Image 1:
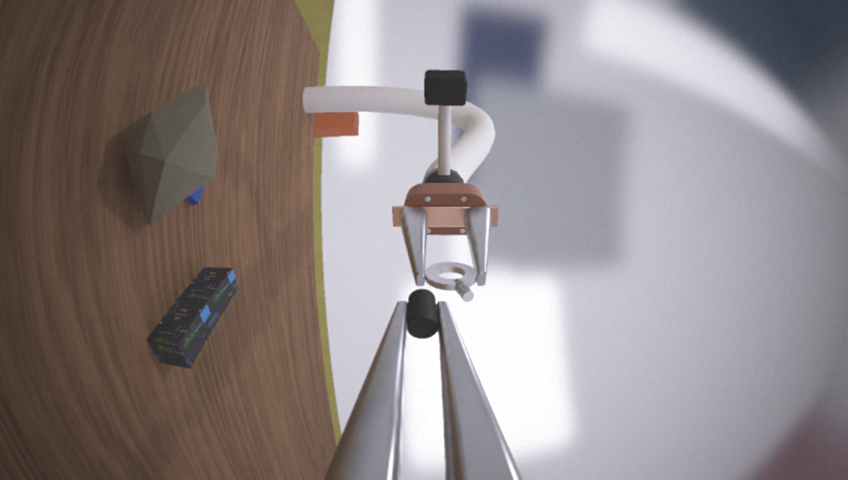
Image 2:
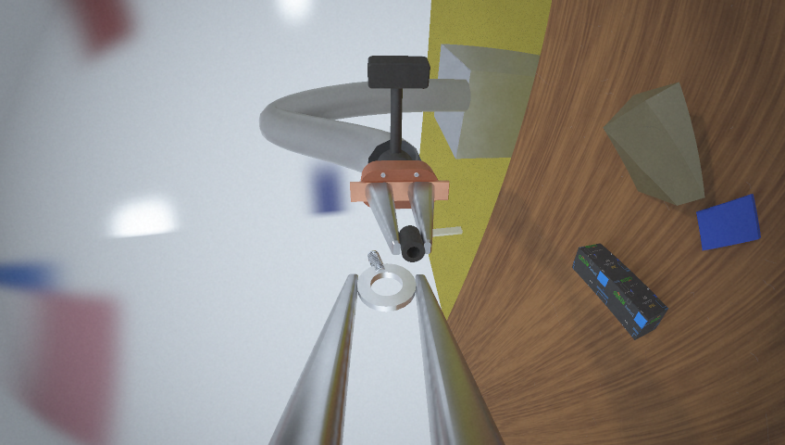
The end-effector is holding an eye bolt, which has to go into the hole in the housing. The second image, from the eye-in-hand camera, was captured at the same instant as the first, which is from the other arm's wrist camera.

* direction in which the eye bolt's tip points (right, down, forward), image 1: [0.28, 0.33, -0.90]
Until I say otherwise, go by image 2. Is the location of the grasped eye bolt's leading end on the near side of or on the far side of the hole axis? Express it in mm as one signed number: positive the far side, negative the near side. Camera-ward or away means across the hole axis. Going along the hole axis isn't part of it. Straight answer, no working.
-3
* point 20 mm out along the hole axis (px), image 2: (417, 270)
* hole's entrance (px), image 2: (413, 252)
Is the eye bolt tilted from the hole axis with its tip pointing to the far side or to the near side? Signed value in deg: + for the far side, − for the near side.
-10
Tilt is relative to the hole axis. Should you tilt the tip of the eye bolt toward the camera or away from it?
away
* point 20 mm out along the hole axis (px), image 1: (421, 279)
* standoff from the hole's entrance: 1 mm
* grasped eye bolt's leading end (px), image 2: (372, 254)
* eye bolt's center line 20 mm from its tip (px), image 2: (381, 275)
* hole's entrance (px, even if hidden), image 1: (421, 299)
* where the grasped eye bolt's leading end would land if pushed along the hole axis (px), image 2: (372, 253)
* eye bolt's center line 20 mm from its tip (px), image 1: (456, 281)
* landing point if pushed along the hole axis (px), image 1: (469, 298)
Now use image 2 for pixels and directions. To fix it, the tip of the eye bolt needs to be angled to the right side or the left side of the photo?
It needs to be angled to the right side.
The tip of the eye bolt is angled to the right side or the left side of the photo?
It is angled to the left side.
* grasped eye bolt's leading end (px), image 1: (468, 297)
